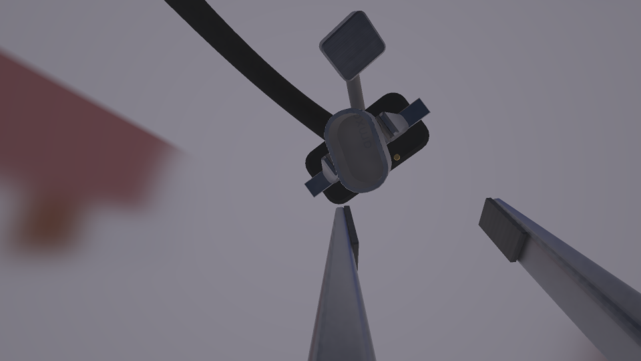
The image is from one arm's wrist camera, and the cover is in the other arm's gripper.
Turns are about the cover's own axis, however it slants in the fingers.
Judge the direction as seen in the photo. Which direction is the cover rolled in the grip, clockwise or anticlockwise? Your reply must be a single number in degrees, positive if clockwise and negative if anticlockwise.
17

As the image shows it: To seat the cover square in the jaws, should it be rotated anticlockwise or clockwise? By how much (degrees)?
17° anticlockwise

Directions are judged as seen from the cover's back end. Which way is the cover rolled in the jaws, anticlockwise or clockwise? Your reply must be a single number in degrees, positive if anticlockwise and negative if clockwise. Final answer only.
17

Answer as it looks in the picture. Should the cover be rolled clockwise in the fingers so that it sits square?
no
